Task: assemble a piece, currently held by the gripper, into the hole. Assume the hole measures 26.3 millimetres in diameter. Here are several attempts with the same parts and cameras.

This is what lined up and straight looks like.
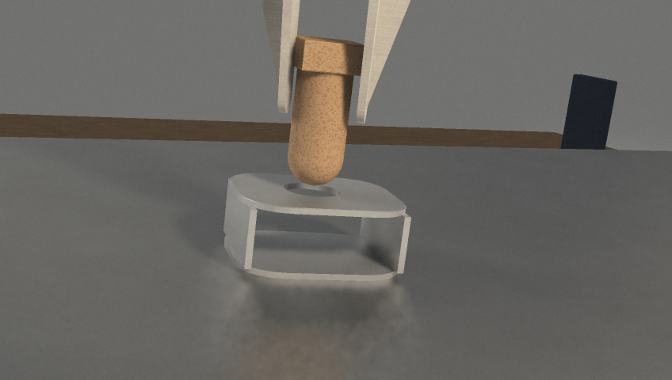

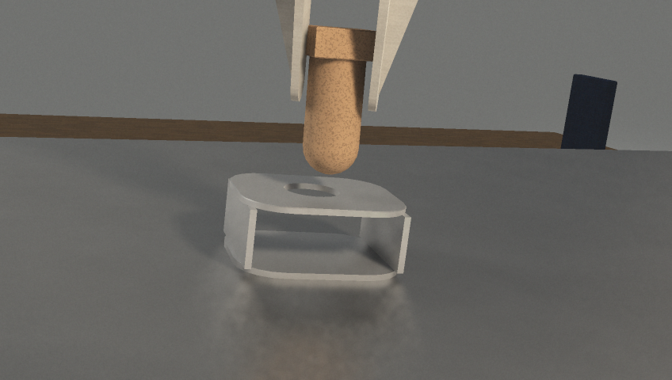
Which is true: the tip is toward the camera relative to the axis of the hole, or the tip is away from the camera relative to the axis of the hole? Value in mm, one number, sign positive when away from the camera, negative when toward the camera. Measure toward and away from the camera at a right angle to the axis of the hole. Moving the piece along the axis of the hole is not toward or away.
-0.6
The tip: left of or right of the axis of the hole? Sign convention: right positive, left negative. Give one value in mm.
6.8
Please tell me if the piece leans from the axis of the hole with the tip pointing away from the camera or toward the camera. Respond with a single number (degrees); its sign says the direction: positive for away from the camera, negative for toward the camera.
-2
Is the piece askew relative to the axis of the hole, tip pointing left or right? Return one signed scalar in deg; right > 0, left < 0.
2
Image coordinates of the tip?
[328, 173]
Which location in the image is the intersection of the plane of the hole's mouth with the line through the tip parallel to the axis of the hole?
[326, 191]
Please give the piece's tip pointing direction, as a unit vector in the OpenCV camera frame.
[-0.08, 0.98, 0.19]

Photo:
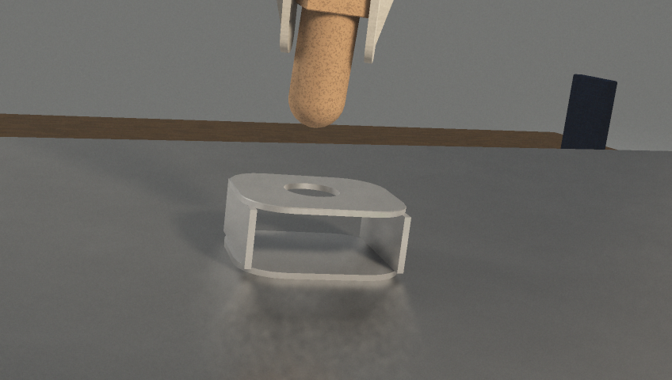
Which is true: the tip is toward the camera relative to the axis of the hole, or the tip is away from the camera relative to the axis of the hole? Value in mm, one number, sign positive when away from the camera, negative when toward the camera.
-0.4
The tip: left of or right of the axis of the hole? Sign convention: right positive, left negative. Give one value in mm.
-3.1
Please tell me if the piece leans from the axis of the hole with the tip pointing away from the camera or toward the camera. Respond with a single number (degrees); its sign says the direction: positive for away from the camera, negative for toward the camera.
4
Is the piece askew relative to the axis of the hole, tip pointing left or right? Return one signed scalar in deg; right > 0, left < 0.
-3
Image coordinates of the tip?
[312, 126]
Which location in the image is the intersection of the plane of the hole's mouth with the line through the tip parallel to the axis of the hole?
[305, 189]
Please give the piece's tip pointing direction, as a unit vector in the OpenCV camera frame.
[-0.16, 0.94, 0.29]

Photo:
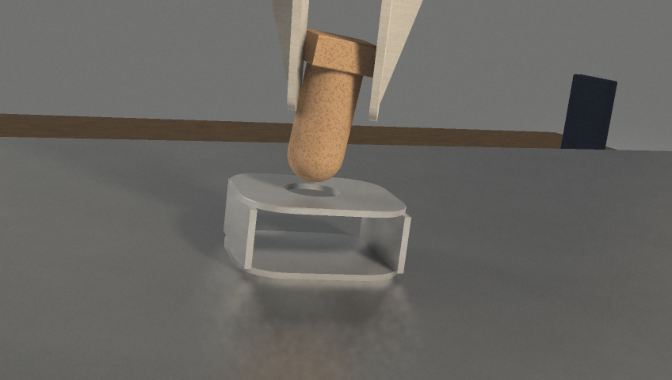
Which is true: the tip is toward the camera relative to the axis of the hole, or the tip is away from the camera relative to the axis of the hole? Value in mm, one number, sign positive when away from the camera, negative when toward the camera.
-4.8
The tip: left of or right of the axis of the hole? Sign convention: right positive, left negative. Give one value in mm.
-1.6
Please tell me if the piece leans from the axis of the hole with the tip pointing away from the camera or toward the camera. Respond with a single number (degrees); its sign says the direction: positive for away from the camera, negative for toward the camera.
1
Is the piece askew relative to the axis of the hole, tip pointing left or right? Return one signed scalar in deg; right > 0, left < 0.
-6
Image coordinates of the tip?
[309, 180]
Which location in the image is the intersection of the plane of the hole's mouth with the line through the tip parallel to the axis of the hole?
[308, 191]
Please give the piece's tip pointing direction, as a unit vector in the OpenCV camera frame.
[-0.22, 0.95, 0.22]

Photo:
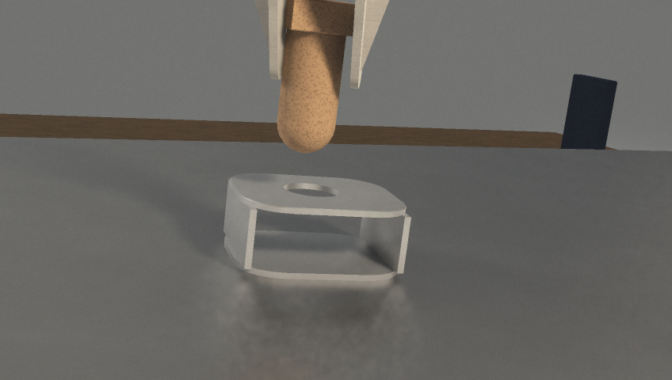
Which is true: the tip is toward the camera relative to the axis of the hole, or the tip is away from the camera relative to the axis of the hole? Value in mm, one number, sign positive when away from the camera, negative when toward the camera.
-15.2
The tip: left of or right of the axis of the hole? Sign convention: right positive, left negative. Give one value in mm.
-5.9
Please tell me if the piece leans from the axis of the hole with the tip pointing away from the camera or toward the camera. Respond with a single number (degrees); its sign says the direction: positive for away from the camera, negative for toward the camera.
0
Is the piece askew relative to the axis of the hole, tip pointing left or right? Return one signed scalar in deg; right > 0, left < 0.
0
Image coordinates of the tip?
[303, 151]
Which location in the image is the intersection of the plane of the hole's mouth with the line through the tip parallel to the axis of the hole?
[298, 195]
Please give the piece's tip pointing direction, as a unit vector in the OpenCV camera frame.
[-0.12, 0.97, 0.22]

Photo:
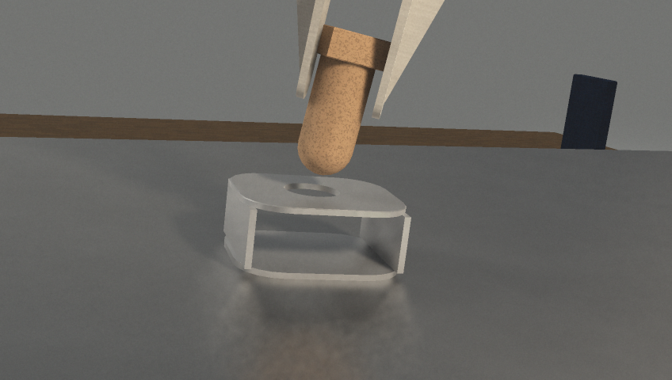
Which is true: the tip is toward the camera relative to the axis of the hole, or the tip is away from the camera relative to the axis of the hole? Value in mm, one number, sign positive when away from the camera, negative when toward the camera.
0.7
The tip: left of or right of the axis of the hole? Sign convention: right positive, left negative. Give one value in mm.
2.2
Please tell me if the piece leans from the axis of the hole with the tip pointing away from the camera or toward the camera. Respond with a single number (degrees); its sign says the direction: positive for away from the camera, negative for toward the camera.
-3
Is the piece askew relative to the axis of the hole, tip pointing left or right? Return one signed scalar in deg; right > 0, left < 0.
-8
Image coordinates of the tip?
[318, 173]
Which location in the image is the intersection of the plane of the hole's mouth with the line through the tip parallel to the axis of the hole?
[316, 190]
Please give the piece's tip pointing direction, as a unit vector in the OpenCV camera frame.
[-0.26, 0.95, 0.16]
